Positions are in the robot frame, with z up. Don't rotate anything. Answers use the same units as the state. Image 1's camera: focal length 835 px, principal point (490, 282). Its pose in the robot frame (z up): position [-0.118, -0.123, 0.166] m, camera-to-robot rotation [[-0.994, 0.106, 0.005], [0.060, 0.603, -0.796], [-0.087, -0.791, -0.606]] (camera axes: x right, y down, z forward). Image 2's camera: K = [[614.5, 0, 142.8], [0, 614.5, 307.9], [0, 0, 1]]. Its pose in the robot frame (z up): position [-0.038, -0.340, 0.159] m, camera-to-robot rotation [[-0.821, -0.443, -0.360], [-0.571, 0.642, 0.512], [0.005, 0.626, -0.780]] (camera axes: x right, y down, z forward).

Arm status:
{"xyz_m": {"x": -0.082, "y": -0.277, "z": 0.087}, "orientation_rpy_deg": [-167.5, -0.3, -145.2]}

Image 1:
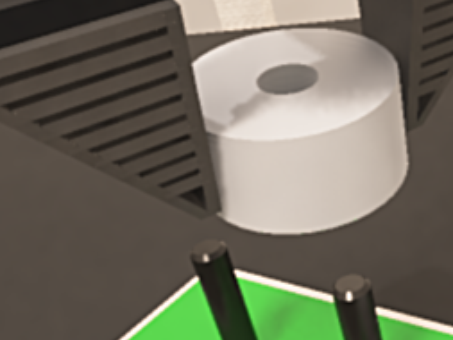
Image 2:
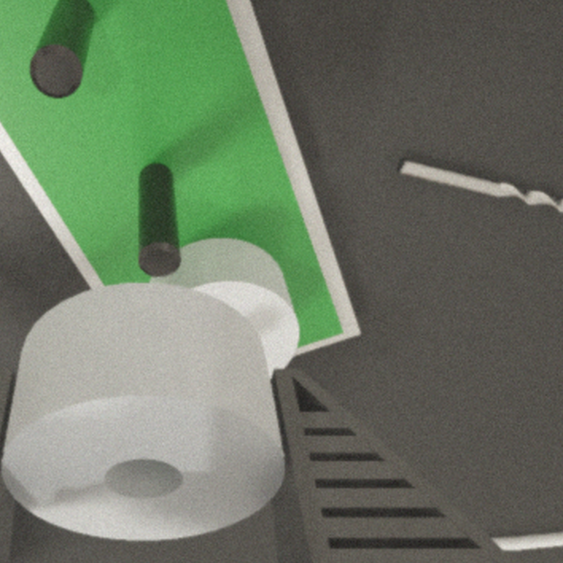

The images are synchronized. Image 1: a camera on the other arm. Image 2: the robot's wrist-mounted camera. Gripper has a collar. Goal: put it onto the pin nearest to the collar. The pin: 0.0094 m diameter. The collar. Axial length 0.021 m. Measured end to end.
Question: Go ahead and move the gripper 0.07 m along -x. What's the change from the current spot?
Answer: {"x": -0.070, "y": 0.000, "z": 0.000}
